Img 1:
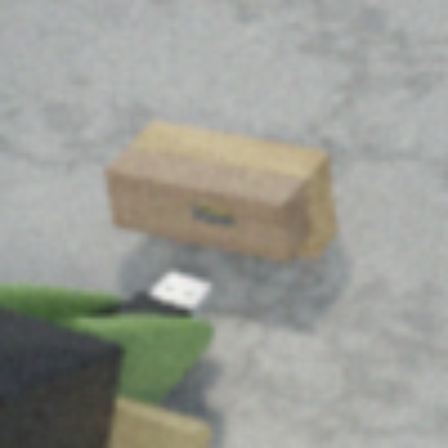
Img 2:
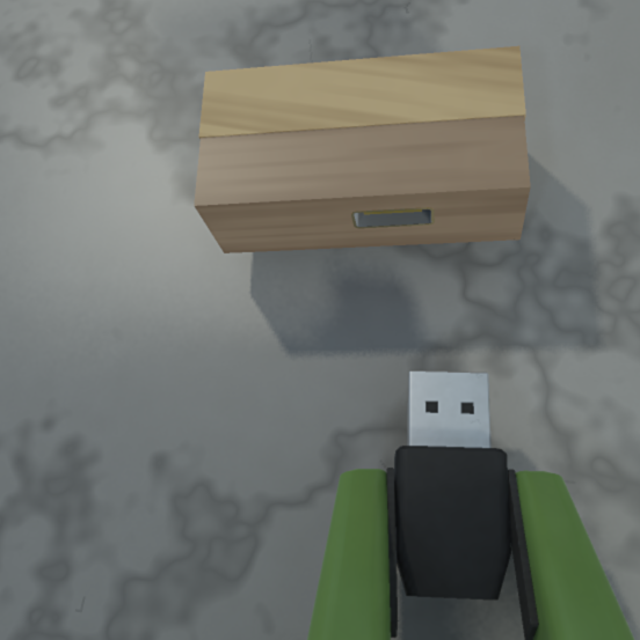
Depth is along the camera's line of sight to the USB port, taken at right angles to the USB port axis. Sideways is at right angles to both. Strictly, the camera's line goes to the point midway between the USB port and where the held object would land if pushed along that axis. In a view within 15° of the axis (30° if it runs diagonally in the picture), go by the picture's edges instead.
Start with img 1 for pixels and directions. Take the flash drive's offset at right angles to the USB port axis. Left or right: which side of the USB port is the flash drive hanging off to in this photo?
right
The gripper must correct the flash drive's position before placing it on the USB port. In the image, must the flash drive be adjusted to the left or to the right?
To the left
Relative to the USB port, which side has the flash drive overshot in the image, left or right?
Right
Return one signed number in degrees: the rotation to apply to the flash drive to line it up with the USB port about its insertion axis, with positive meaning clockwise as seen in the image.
-6
